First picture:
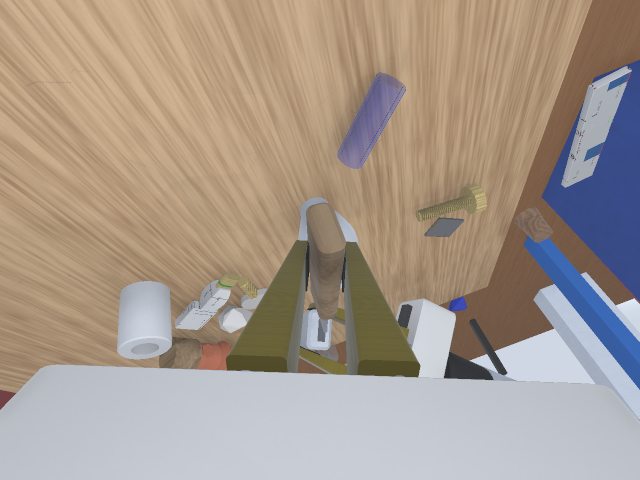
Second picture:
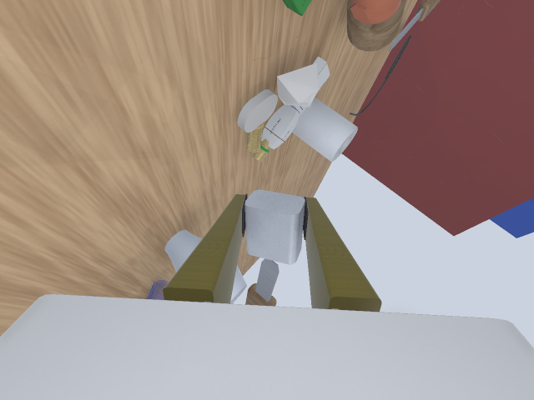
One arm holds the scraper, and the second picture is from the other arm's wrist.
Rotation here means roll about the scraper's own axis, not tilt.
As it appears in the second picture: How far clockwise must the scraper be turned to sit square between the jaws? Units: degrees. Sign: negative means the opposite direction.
-19
